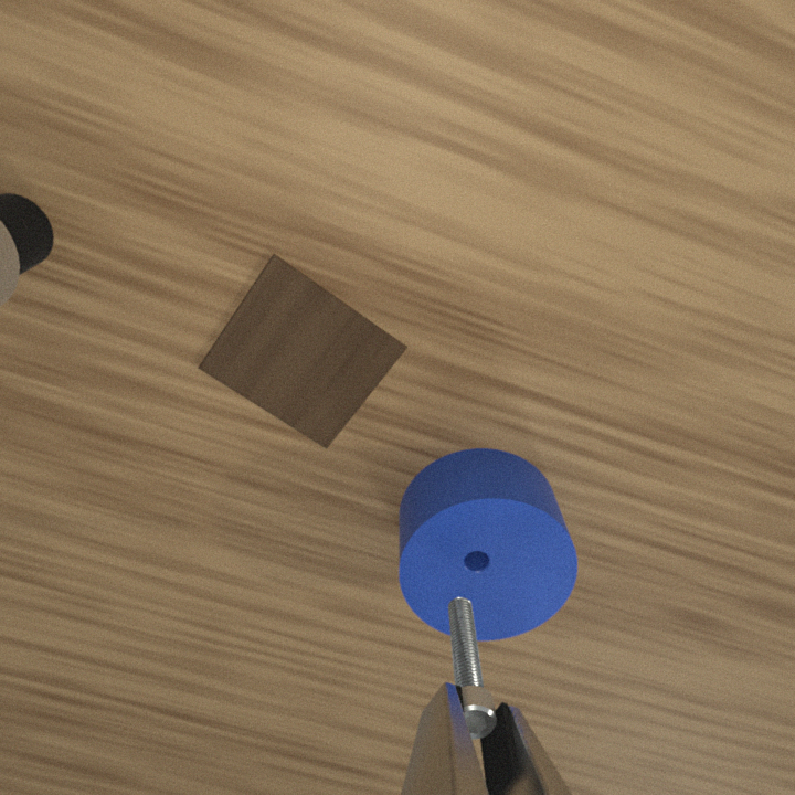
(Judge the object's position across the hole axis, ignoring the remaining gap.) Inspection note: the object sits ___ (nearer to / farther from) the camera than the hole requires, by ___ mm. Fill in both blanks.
Farther from, 3.3 mm

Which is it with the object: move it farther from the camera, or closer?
Move it closer to the camera, 3.3 mm.

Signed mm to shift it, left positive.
-5.6 mm

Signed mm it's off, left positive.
5.6 mm

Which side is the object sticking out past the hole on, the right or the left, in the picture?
left
